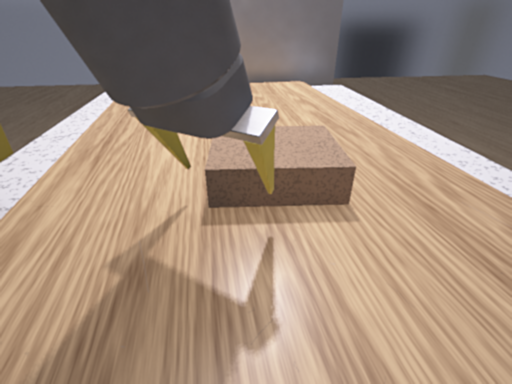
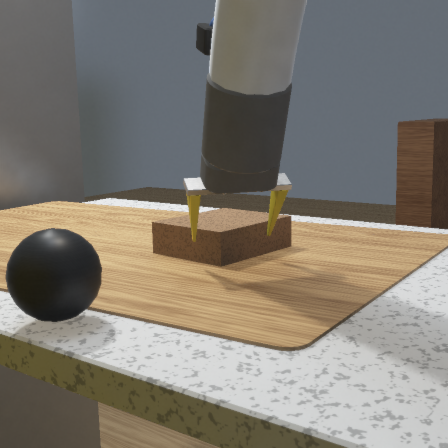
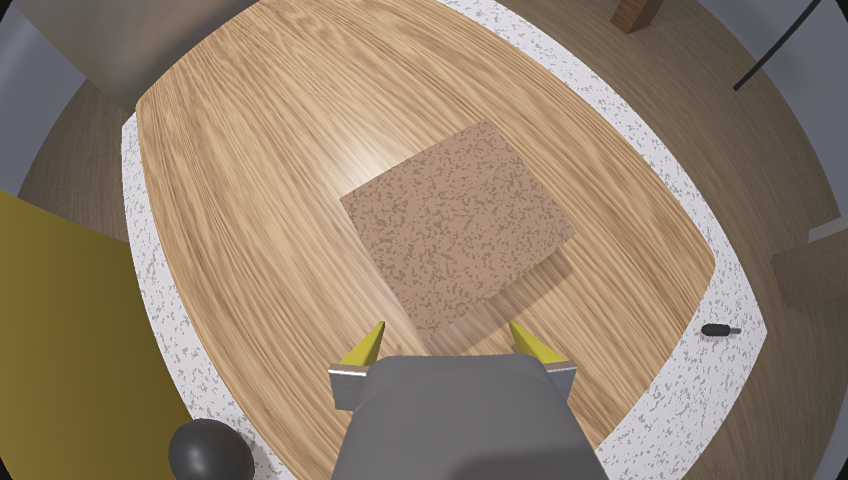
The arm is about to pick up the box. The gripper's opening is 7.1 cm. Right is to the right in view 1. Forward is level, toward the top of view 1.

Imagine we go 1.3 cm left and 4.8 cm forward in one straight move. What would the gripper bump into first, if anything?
The box
